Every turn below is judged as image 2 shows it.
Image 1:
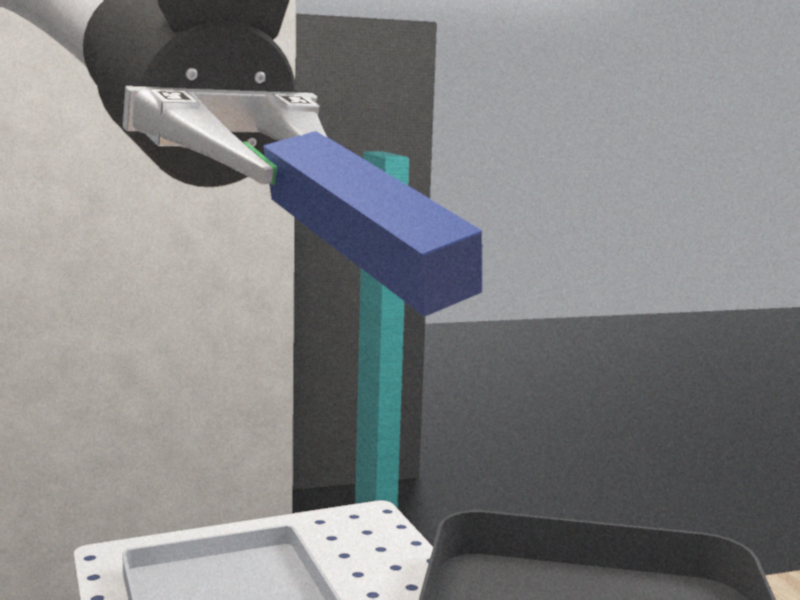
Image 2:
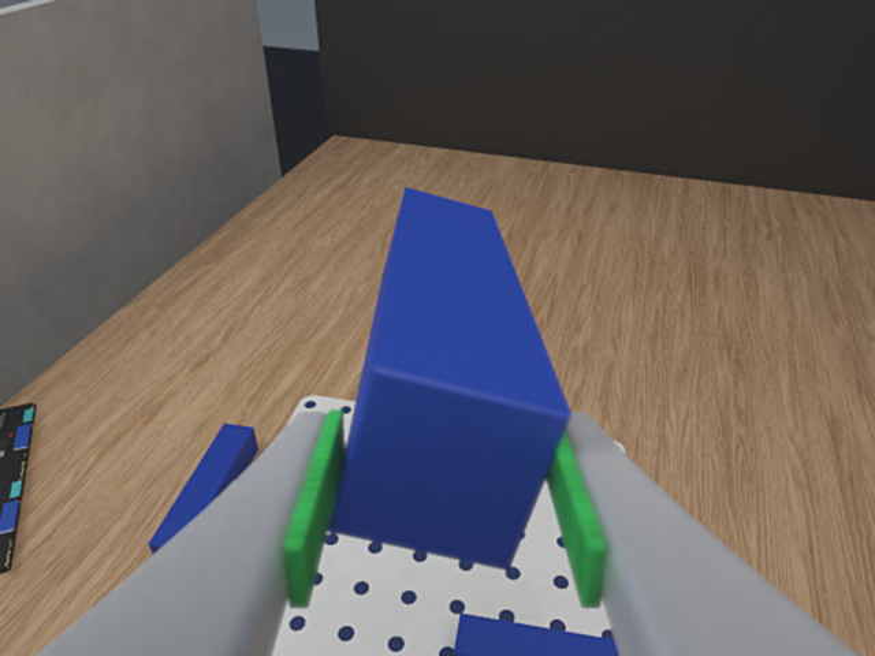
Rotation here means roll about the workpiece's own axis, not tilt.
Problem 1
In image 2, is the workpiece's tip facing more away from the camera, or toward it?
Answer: Away

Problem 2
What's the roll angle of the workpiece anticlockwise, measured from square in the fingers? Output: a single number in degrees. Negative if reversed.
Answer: -16
